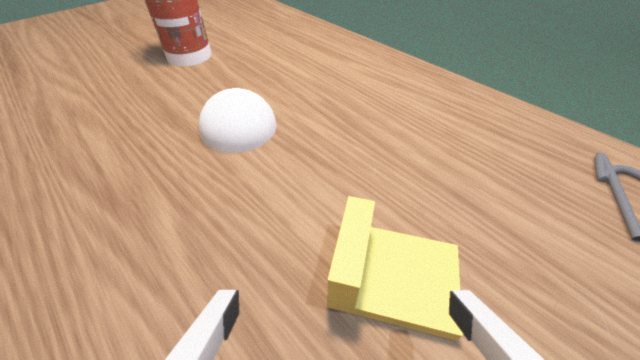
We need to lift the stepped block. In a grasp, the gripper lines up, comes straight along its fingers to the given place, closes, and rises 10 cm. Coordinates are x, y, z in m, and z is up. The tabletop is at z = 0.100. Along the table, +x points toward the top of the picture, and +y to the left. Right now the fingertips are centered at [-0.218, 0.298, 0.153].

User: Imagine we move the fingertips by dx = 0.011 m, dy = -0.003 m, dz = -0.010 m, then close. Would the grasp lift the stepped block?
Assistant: No.

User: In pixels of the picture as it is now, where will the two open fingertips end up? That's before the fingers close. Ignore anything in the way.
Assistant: [253, 286] and [440, 287]
